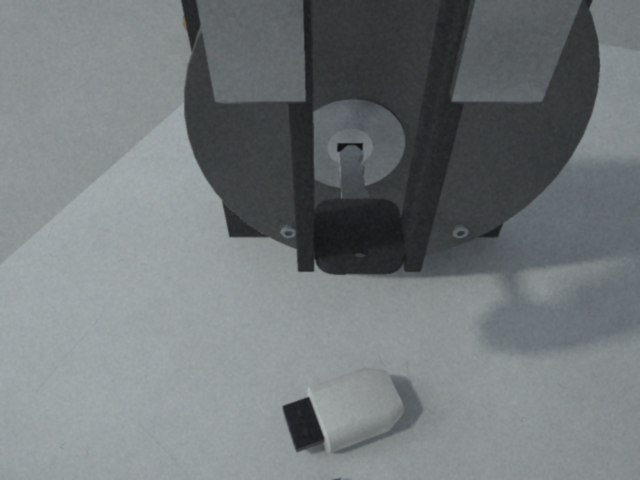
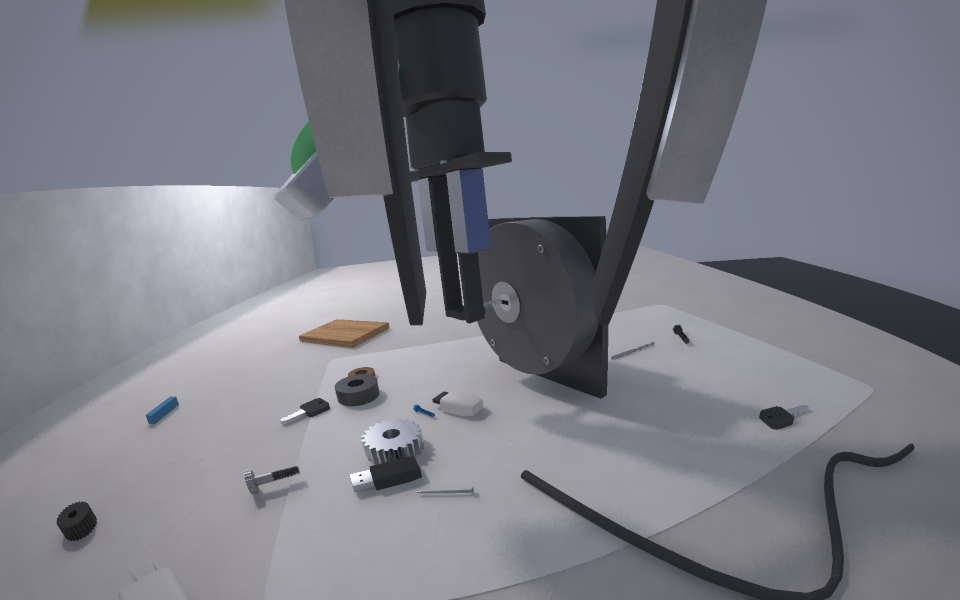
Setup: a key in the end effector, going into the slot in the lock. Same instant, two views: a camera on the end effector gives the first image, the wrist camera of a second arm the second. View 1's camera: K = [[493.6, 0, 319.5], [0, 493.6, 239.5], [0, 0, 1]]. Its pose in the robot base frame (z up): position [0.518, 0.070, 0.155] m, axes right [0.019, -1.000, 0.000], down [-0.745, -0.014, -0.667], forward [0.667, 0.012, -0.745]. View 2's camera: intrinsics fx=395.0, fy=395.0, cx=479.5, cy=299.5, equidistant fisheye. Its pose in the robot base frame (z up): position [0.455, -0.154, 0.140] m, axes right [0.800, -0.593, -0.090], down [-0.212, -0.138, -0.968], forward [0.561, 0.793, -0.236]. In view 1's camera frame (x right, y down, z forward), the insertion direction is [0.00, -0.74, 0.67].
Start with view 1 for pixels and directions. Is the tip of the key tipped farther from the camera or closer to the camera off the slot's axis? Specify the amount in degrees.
closer, 1°

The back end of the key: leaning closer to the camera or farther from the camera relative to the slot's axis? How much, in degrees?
farther, 1°

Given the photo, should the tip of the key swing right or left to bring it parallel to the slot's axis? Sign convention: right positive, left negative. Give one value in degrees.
0

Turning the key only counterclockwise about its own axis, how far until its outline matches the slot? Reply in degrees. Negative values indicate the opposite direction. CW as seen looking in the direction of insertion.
0

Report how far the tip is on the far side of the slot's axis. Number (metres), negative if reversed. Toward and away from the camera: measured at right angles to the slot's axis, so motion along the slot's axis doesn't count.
-0.0019

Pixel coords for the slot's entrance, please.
[350, 147]

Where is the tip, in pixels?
[351, 149]

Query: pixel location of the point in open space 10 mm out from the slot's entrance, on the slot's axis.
[351, 170]

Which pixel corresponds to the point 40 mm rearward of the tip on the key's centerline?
[360, 264]

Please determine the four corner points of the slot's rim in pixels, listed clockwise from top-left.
[337, 142], [363, 142], [362, 152], [337, 152]

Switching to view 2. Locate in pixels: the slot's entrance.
[505, 302]

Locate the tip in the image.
[501, 300]

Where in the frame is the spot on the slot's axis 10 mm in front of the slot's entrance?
[494, 305]

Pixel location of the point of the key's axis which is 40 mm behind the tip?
[456, 315]

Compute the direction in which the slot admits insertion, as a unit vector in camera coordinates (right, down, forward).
[0.79, -0.21, 0.58]

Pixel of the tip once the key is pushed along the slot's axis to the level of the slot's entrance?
[505, 299]

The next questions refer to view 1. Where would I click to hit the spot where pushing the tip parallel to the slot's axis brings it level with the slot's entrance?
[350, 141]

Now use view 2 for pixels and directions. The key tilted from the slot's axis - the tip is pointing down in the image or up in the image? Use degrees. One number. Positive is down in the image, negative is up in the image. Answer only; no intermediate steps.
-2

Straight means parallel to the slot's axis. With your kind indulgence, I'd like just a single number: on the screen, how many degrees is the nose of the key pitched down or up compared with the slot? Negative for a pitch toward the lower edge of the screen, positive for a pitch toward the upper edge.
+2°
